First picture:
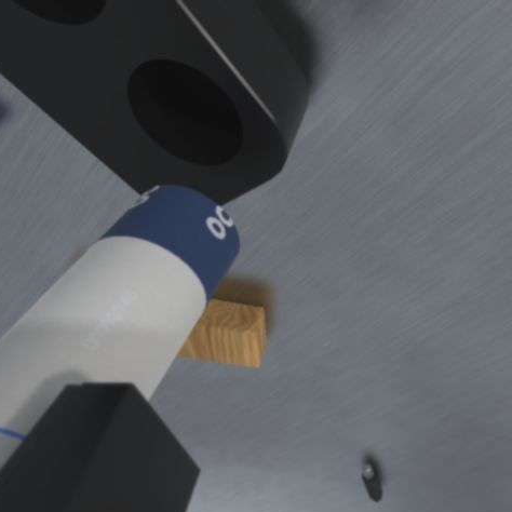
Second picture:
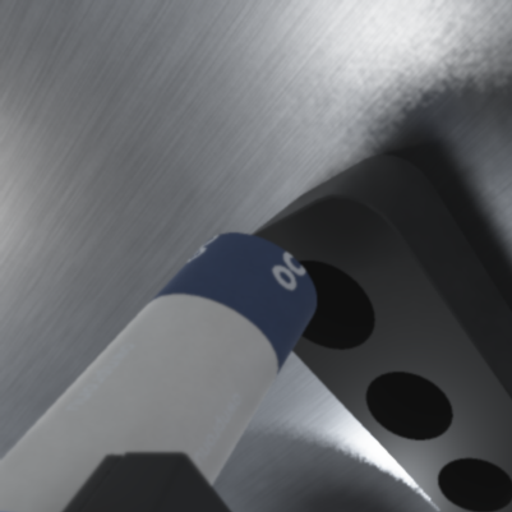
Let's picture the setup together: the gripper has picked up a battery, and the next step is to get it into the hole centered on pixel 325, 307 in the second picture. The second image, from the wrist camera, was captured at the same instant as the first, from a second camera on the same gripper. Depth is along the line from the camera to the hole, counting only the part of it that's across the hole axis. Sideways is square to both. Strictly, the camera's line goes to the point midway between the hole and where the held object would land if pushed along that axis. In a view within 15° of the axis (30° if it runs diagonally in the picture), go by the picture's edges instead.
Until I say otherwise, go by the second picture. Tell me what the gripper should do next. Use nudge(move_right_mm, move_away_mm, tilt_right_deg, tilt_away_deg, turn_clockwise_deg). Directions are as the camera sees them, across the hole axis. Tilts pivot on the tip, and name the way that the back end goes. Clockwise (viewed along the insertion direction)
nudge(11.8, 10.0, -6, -2, 0)

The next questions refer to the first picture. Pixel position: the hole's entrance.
(187, 116)

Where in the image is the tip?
(191, 229)

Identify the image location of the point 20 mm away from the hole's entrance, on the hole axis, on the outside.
(155, 163)

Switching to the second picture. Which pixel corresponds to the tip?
(260, 283)

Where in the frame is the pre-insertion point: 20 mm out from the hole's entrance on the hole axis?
(287, 352)

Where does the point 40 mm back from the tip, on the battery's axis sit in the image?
(152, 427)

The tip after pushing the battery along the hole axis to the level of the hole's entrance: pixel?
(303, 242)

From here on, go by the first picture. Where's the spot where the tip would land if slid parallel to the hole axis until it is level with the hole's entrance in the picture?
(216, 181)
